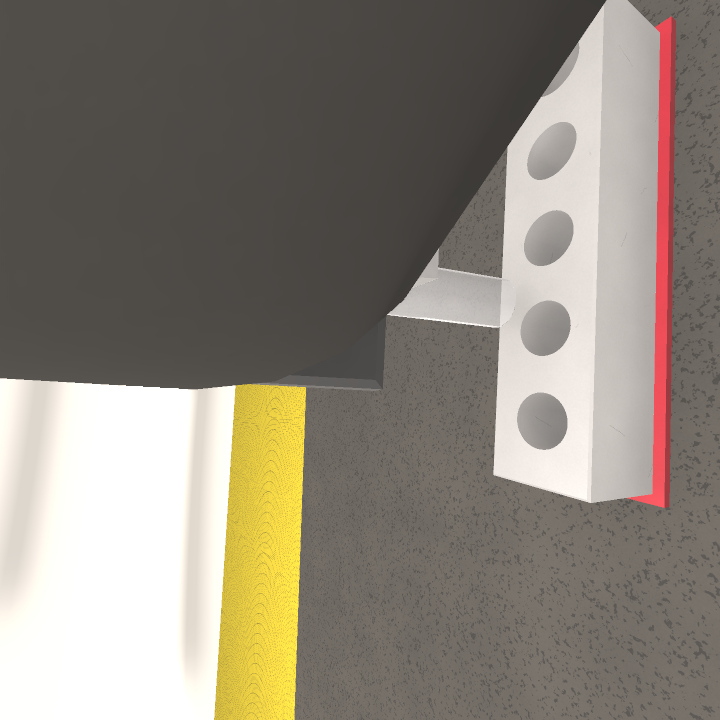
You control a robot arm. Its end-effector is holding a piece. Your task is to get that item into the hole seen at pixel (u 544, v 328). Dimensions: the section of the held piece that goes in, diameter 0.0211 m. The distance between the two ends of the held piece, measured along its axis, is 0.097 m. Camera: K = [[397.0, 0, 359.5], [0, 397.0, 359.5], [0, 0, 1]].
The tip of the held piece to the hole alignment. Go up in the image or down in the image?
down
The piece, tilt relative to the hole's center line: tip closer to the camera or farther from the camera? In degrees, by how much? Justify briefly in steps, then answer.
If it were straight, the piece would be seen about 43° from end-on
It's seen about 53° from end-on
Its rear end leans 53 - 43 = 10° farther from the camera, so its tip points closer to the camera
=> 10° closer
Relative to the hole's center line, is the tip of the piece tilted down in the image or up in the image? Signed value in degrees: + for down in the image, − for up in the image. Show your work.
Tip at (500, 303)
30 mm back along its center line: (439, 294)
If it were straight, that would be at (448, 291)
The difference has a component of 5.0 px down in the image
At about 2.54 px/mm, that's 5.0 / 2.54 = 2.0 mm
Its rear end leans asin(2.0 / 30) = 4° that way, so its tip points up in the image
=> -4
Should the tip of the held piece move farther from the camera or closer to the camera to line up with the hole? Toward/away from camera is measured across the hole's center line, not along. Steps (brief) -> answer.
Tip at (500, 303), hole at (544, 328)
Gap along the axis ≈ 11.1 mm
Pushed straight in, it lands at (518, 307)
Its miss has a component of 30.9 px farther from the camera
Scale that way ≈ 1.94 px/mm
Offset = 30.9 / 1.94 = 15.9 mm
=> closer
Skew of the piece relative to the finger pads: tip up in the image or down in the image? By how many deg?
1° up
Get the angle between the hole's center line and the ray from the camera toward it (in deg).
37
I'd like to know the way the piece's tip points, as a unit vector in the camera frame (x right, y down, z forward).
[0.94, 0.07, 0.32]
